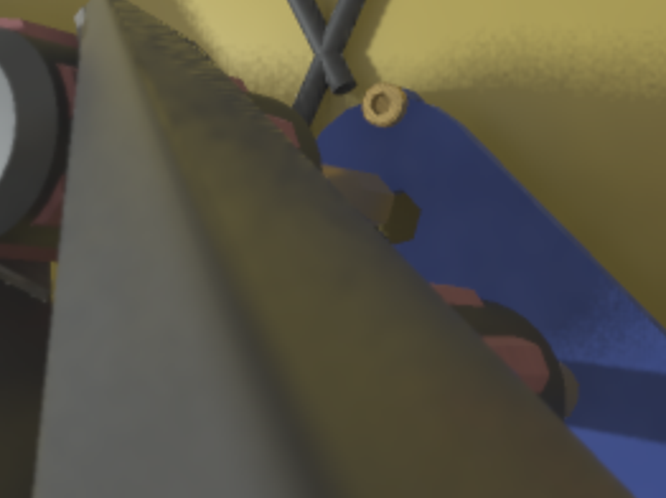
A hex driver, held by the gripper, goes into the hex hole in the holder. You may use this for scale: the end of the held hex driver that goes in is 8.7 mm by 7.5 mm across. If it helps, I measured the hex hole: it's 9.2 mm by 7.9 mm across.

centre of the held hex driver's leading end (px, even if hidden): (371, 202)
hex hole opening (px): (394, 217)
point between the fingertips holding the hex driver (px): (60, 122)
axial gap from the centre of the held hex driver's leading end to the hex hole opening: 1.4 mm
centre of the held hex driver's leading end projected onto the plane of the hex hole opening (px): (375, 203)
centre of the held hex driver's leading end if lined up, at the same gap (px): (389, 217)
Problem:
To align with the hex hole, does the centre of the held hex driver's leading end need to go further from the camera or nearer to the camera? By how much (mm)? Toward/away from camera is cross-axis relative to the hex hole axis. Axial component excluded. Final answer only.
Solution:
3.4 mm nearer
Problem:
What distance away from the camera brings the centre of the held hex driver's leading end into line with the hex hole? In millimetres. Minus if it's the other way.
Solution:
-3.4
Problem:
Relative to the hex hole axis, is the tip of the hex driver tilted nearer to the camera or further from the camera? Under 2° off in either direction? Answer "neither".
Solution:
neither
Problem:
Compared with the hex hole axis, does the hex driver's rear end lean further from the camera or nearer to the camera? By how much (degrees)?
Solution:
0°
